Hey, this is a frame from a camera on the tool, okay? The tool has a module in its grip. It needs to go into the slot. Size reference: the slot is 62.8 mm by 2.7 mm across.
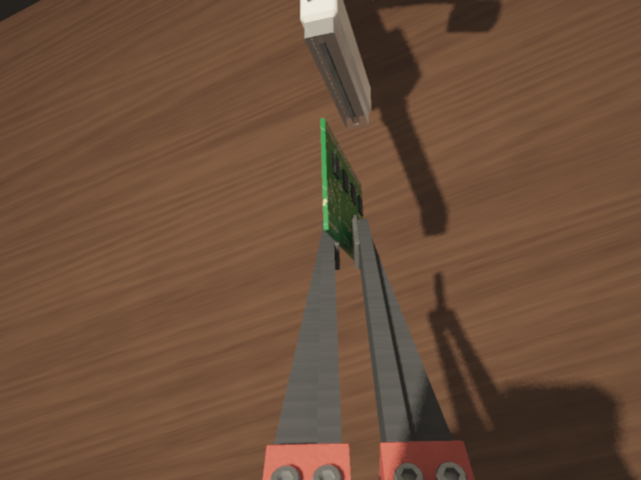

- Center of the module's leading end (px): (344, 156)
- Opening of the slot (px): (341, 89)
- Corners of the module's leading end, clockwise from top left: (321, 119), (325, 118), (360, 183), (357, 184)
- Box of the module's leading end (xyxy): [321, 118, 360, 184]
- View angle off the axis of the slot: 56°
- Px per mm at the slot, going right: 2.3
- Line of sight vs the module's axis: 62°
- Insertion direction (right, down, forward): [0.00, -0.97, 0.26]
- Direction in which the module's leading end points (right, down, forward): [-0.03, -0.95, 0.30]
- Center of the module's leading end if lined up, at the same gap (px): (343, 155)
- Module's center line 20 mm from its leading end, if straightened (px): (344, 200)
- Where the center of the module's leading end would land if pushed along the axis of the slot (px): (342, 90)

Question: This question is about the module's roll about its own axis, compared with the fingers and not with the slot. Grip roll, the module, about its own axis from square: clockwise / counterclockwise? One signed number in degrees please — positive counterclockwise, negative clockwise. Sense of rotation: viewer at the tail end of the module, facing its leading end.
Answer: 15

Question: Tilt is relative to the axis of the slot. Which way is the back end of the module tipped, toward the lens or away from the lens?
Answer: Toward the lens

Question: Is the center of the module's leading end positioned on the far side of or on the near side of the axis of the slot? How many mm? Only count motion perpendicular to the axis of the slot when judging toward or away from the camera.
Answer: 1 mm to the far side

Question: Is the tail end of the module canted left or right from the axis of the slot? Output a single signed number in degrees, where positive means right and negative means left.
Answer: 1
